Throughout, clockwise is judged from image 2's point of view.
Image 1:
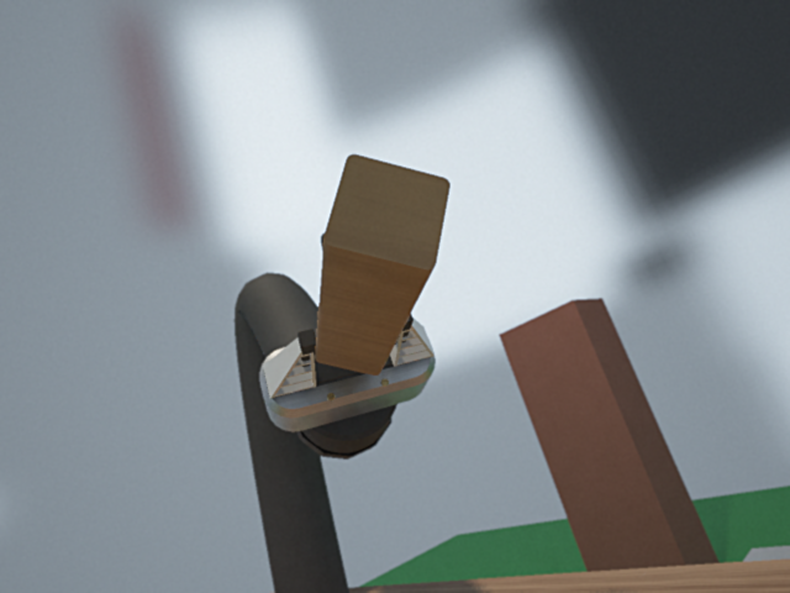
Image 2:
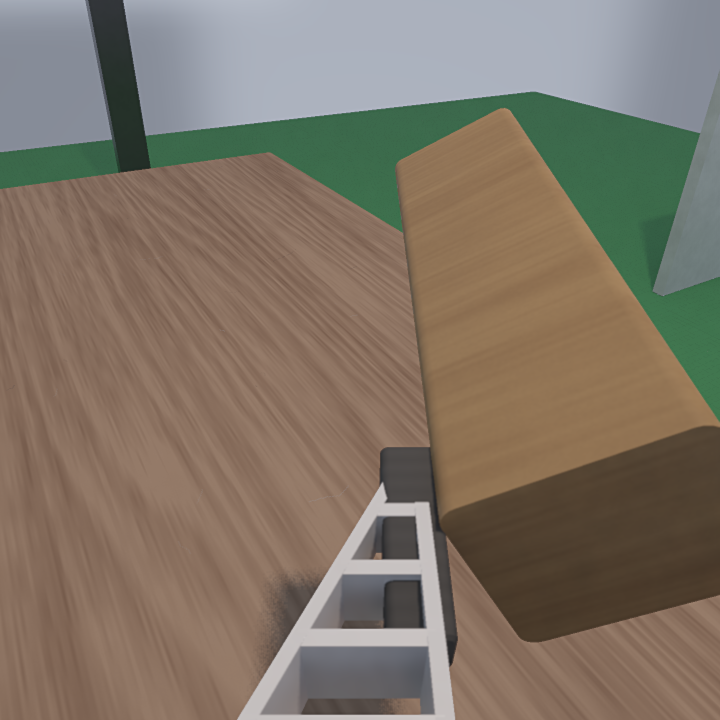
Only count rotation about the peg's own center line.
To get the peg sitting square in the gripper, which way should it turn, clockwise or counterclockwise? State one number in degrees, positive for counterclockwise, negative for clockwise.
-28

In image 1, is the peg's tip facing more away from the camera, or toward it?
toward
